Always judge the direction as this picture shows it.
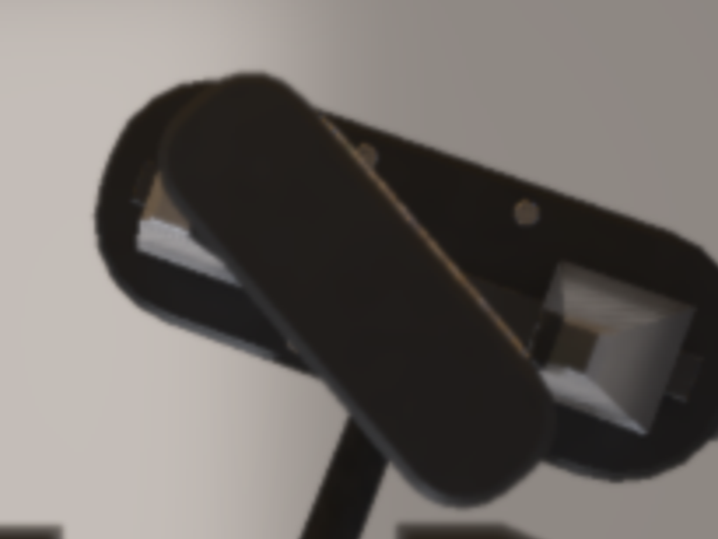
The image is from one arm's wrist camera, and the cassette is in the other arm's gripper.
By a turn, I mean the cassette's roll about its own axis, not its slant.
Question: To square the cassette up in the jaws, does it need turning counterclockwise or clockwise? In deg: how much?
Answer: counterclockwise, 30 degrees

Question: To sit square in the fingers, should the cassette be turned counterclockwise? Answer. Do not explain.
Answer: yes
